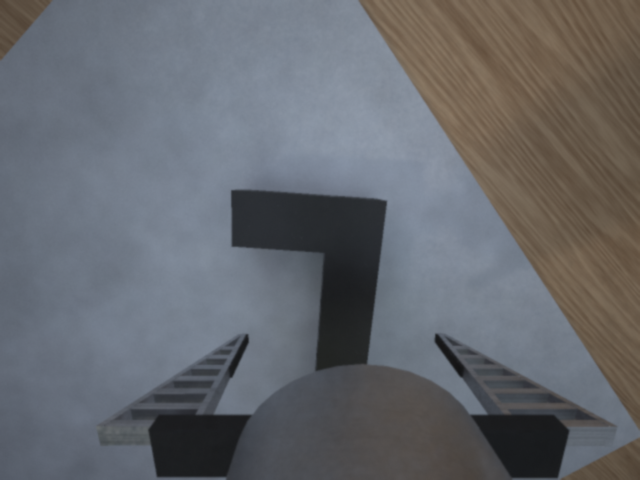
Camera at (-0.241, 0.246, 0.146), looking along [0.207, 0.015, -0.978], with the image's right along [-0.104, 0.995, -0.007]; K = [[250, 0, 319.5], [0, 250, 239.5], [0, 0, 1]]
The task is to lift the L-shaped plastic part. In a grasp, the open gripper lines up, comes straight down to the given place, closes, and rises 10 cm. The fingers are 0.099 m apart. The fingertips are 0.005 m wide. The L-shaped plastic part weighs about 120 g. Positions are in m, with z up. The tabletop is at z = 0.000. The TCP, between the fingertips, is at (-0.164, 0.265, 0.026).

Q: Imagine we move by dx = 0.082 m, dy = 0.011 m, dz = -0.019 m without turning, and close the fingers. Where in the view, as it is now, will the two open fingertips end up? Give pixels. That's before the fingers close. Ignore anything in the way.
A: (266, 430) and (413, 430)

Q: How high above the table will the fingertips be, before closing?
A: 0.007 m

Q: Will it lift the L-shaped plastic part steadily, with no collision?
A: No.

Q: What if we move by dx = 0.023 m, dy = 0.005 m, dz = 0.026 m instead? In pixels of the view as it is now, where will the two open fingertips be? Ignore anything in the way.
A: (240, 418) and (459, 418)

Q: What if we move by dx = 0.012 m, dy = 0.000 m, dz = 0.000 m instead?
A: (247, 357) and (430, 356)
